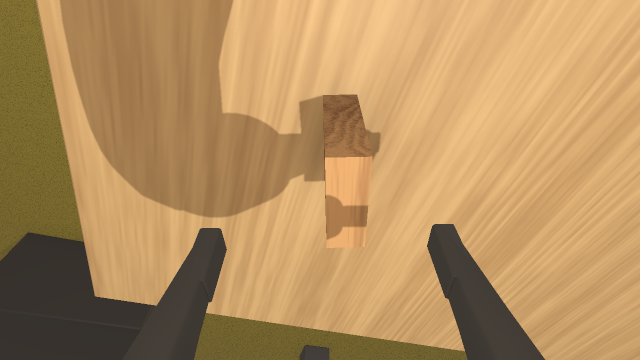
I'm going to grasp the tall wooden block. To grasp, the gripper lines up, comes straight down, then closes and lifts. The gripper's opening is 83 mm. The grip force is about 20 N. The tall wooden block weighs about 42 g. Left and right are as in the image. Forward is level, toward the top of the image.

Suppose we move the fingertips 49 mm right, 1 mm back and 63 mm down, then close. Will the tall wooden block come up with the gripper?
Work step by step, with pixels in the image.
Open fingertips: (336, 156) and (485, 153)
Their height above the table: 23 mm
Way in: a finger hits the tall wooden block at (326, 216).
Answer: No.
